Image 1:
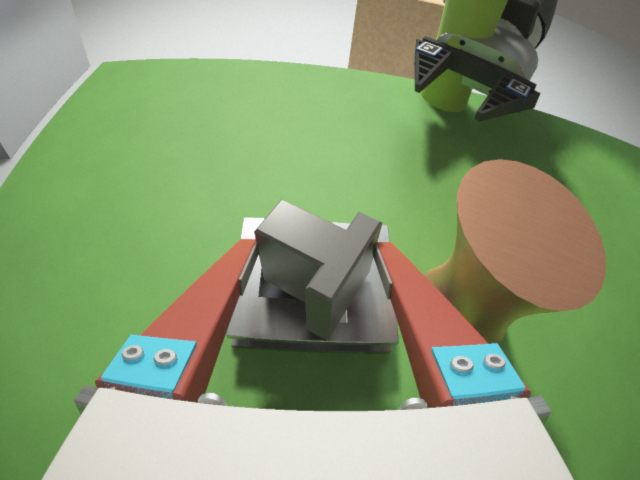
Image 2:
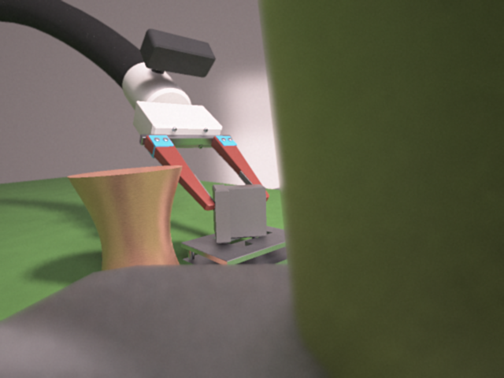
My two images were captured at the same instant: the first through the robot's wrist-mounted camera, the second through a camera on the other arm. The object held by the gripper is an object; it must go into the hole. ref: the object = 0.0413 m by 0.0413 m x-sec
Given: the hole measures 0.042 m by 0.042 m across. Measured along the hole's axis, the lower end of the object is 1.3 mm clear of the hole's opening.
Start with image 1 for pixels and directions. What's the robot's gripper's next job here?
Swing the object's tail end 3° right, pivoting on its lower end. Turn it 30° counterclockwise, as seen from its tail end. Move the object 4.1 mm left and 3.0 mm to the far side. Then slide it straight in.
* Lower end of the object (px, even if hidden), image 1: [311, 285]
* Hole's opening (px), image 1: [303, 280]
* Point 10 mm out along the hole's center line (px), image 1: [304, 270]
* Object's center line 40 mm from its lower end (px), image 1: [311, 236]
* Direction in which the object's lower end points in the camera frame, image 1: [-0.02, 0.58, 0.82]
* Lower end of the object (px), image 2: [240, 235]
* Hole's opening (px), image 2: [246, 236]
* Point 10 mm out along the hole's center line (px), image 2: [245, 224]
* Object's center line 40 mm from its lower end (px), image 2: [238, 187]
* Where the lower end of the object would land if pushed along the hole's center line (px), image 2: [240, 236]
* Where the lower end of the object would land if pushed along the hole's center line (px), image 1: [311, 286]

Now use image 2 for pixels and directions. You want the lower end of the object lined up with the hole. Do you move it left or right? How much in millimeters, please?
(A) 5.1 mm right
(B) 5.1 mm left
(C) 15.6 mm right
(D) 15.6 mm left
A
